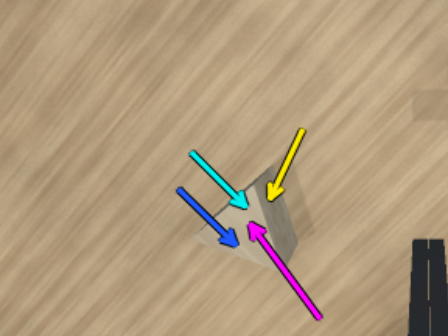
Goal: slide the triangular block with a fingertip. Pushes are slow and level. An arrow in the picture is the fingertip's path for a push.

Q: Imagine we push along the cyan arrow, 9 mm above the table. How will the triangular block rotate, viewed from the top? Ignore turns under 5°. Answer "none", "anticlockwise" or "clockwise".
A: none
